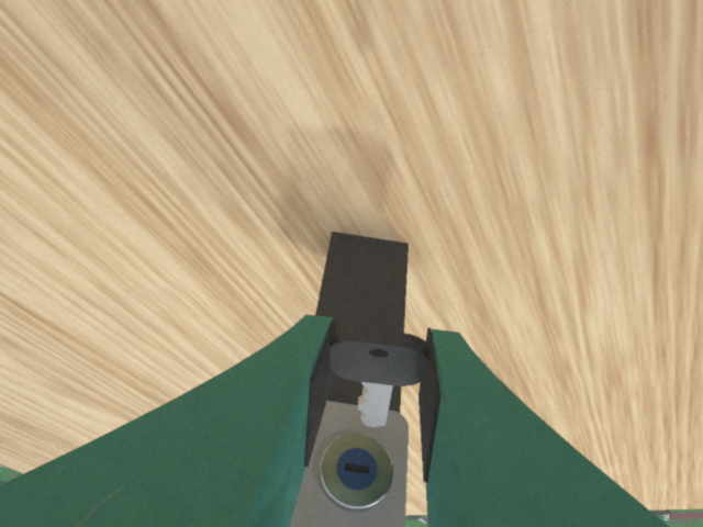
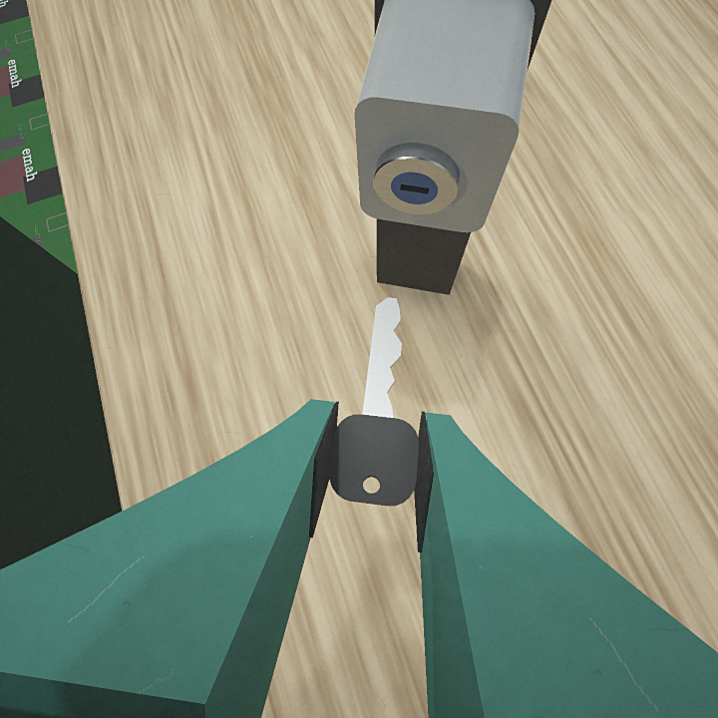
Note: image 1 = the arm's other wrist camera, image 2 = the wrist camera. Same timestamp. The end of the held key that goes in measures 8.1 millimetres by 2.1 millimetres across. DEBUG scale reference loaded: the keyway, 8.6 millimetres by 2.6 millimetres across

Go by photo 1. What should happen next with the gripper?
Swing the held key's tail end 4 degrees to the right and 7 degrees away from the viewer, pivoting on its leading end. Shift the held key 0.7 mm toward the viewer. Then push it straight in.
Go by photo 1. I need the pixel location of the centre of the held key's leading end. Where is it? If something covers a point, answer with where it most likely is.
(371, 423)
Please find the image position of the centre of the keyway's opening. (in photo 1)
(357, 468)
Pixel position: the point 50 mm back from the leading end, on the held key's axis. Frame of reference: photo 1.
(379, 345)
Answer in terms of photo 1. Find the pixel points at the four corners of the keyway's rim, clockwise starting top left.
(345, 462), (369, 466), (369, 474), (344, 470)
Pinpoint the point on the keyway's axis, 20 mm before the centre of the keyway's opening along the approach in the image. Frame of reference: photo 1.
(364, 446)
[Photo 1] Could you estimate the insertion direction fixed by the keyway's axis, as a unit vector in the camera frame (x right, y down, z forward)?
[-0.12, 0.64, 0.76]
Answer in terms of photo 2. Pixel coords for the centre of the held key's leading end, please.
(391, 300)
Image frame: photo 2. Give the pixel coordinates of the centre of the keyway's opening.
(414, 188)
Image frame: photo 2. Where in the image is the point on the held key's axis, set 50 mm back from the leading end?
(371, 486)
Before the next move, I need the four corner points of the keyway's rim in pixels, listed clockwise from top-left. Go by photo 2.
(400, 183), (429, 188), (428, 194), (399, 189)
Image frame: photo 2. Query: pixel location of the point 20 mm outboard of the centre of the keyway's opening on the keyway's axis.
(401, 247)
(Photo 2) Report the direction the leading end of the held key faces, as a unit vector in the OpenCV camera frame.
[0.12, -0.91, 0.39]
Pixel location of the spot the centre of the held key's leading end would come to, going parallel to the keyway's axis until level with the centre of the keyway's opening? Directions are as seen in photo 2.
(414, 190)
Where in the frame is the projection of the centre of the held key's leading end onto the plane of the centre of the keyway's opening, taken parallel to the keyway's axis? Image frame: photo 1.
(356, 466)
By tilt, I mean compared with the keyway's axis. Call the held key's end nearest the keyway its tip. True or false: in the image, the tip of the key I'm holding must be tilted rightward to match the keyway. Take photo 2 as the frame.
True
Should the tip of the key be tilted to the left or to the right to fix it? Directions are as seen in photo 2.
The tip should be tilted to the right.
